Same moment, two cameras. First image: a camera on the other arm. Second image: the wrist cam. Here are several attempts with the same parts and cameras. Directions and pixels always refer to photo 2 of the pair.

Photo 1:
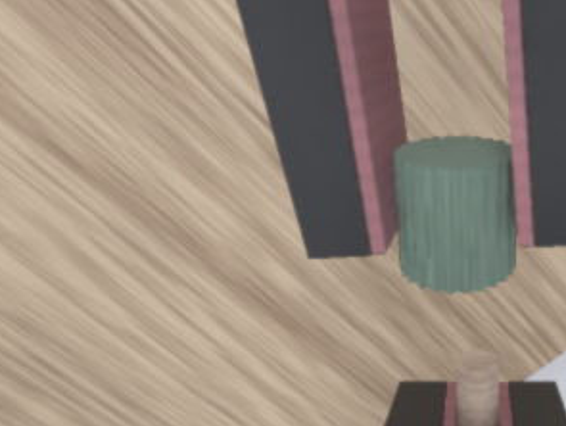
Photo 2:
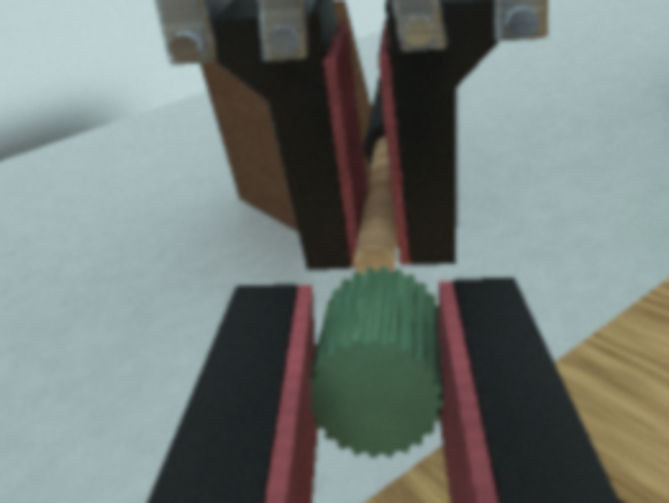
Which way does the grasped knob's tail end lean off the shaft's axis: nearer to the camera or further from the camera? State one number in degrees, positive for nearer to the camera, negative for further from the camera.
2
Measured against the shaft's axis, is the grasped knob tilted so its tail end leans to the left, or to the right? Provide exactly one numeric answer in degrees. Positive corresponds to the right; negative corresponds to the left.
0
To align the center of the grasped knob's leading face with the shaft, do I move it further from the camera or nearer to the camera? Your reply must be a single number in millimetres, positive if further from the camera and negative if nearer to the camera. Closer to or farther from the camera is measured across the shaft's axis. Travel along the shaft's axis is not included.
2

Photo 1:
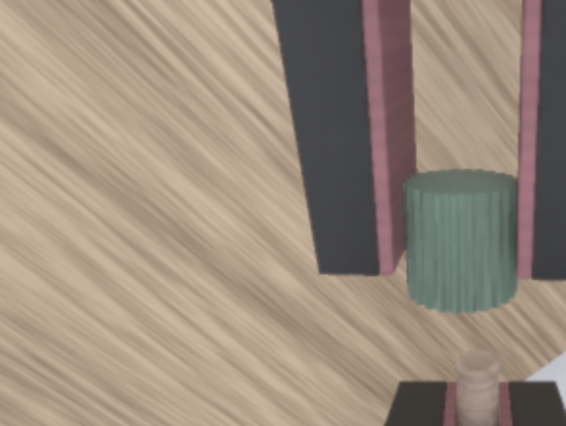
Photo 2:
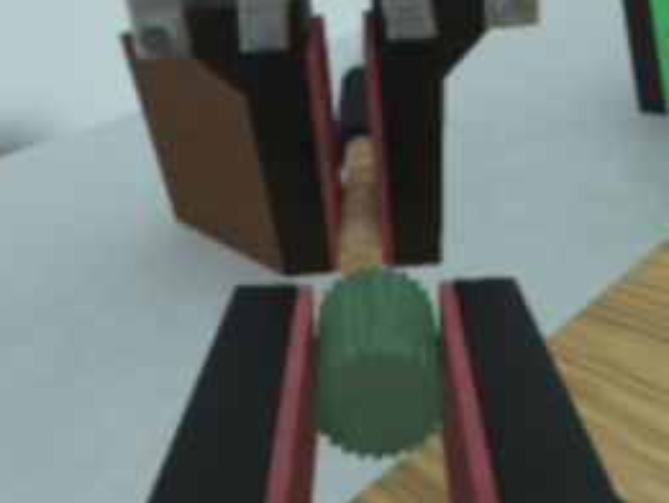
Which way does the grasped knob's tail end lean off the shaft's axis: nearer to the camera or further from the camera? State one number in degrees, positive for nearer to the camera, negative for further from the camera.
-3
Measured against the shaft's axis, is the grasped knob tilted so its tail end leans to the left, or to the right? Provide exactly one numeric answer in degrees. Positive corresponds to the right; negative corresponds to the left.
0
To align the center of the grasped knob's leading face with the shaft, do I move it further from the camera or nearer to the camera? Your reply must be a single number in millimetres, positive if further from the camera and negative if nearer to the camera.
0

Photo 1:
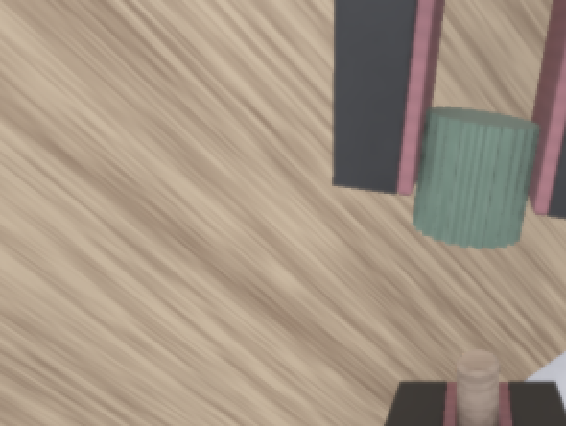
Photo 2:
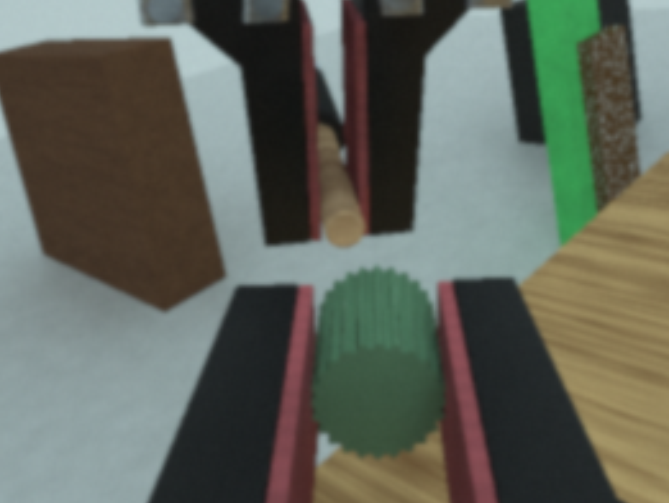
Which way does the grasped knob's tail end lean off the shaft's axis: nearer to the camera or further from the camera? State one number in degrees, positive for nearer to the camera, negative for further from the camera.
-1
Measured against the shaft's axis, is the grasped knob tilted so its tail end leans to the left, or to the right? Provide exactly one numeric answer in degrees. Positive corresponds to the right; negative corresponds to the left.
-9
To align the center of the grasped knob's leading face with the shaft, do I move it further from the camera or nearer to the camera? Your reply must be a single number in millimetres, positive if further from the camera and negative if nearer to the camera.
-4

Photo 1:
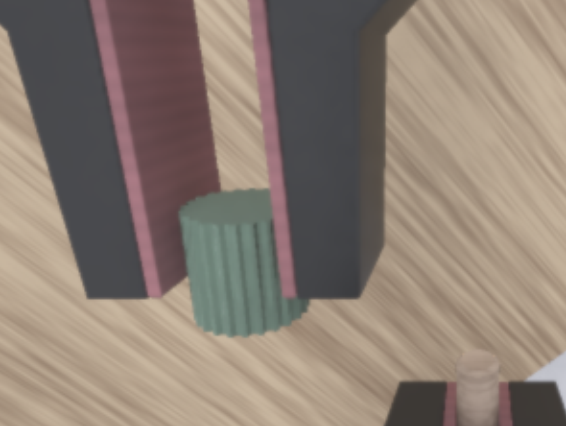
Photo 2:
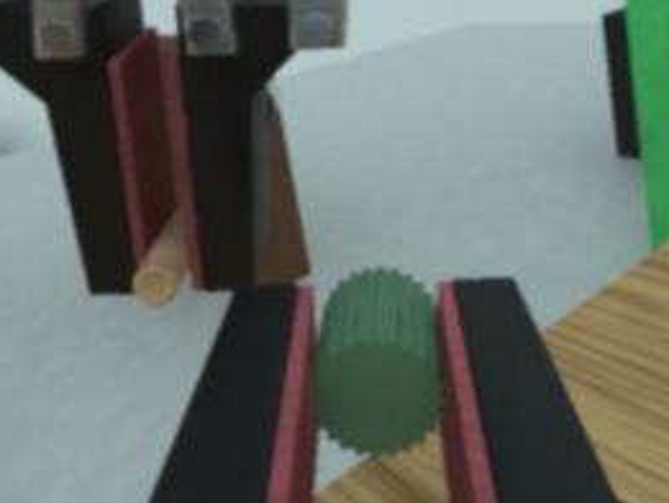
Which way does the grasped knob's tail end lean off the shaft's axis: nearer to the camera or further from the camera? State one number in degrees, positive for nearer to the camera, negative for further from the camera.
-1
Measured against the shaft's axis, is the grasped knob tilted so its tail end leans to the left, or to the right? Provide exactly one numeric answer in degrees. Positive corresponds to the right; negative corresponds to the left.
-3
